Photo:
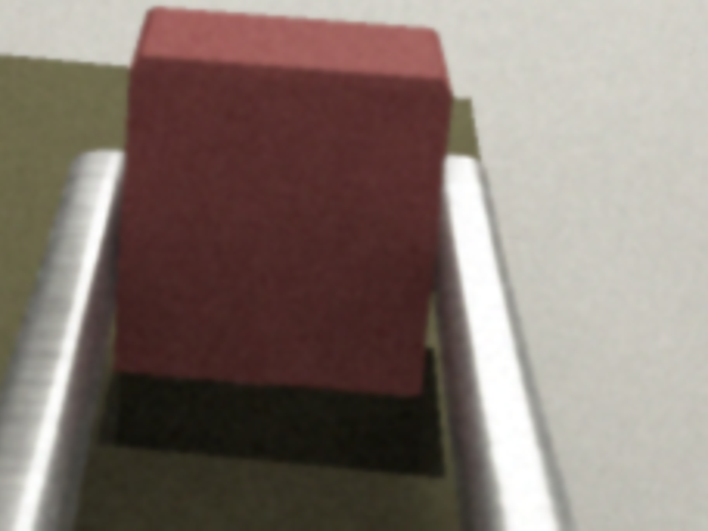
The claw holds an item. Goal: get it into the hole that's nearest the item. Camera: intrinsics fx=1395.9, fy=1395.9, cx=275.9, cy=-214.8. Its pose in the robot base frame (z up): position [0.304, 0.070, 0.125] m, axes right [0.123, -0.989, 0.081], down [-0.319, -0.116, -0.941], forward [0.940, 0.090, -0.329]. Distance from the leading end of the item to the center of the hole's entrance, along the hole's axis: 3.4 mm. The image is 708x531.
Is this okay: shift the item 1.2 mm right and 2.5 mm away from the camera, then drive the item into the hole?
No. That move goes the wrong way. Swing the item's back end 7° towards the camera, pivoting on its leading end. Shift the item 1.2 mm right and 2.5 mm towards the camera. Then slide it straight in.
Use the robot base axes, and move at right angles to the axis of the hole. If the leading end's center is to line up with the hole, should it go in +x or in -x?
-x
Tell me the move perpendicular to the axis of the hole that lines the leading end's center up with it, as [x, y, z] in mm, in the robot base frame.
[-2.4, -1.4, 0.0]
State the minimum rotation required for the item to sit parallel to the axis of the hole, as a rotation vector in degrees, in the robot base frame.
[1, -7, 0]
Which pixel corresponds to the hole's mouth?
[275, 393]
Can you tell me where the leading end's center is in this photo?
[267, 346]
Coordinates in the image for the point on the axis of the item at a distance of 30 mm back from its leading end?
[290, 70]
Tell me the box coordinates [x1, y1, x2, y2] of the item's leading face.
[123, 301, 408, 396]
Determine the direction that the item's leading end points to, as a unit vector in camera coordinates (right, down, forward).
[-0.07, 0.97, 0.22]
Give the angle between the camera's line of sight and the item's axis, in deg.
56°
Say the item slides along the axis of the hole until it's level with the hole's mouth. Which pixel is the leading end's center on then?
[264, 373]
